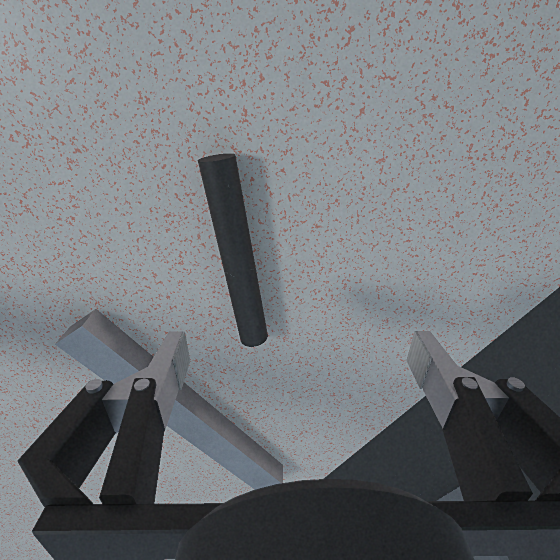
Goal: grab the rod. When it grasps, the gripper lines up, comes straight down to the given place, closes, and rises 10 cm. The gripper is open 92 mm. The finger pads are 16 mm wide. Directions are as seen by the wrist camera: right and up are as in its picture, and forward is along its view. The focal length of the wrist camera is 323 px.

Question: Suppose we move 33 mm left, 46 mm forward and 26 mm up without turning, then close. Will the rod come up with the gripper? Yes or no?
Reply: No

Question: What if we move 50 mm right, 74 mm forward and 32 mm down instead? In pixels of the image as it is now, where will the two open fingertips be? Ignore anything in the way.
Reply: (298, 373) and (441, 372)

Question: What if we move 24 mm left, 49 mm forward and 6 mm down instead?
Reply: (170, 338) and (333, 338)

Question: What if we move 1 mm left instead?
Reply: (185, 346) and (407, 346)

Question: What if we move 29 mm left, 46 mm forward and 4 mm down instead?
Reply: (159, 336) and (325, 336)
